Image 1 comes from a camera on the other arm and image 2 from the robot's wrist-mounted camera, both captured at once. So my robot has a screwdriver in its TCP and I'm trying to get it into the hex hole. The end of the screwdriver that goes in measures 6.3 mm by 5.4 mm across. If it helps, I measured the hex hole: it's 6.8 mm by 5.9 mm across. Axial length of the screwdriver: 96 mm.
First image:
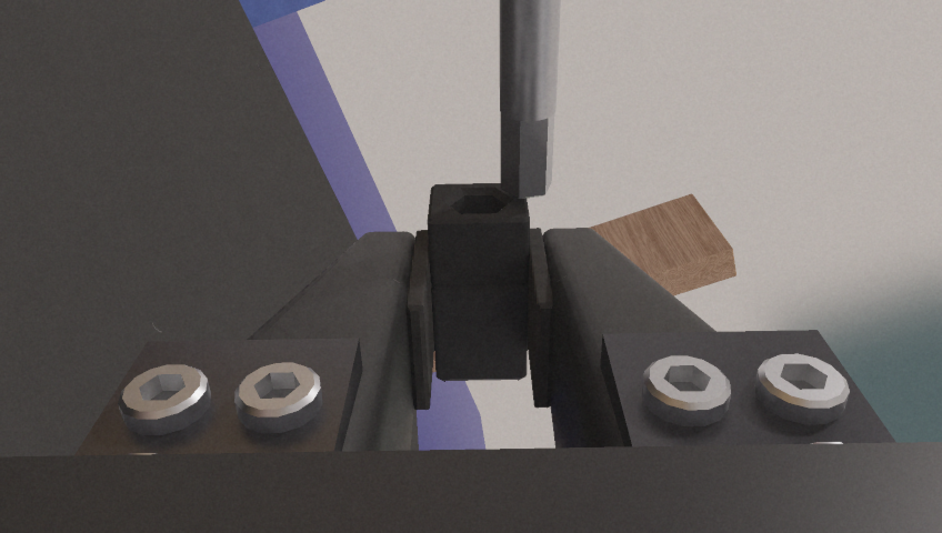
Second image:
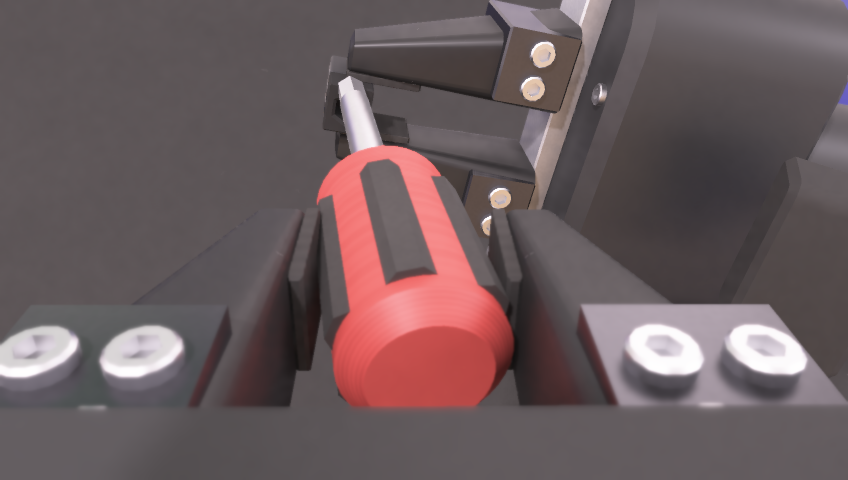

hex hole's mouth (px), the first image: [478, 200]
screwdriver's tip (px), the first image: [526, 188]
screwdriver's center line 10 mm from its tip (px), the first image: [527, 109]
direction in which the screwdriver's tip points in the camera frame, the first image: [0.02, 0.81, 0.58]
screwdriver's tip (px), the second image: [350, 88]
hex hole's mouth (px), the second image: [348, 110]
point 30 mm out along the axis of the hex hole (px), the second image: [347, 163]
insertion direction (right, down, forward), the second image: [-0.09, -0.51, 0.86]
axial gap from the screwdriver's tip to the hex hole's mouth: 1.3 mm
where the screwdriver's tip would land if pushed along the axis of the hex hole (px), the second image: [350, 86]
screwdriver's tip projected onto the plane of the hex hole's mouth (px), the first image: [526, 197]
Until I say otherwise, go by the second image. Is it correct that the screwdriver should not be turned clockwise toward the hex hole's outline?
No
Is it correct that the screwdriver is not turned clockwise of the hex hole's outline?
Yes
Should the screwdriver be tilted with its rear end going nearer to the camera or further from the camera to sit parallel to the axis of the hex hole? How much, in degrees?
1° nearer
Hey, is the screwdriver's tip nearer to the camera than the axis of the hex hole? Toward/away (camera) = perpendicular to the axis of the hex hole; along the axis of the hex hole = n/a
yes
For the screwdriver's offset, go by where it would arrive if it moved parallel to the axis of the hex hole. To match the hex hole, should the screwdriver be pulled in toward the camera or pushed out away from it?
Pushed out
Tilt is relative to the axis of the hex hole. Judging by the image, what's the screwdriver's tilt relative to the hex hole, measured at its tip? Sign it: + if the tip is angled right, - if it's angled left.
-5°
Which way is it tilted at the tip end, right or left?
left
